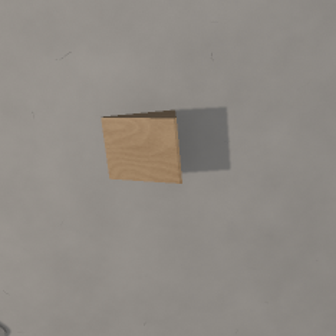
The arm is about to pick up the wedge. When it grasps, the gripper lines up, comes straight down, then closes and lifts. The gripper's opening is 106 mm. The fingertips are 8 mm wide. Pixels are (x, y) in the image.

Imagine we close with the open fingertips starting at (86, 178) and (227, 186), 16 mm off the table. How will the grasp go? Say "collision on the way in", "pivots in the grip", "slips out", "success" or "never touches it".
slips out
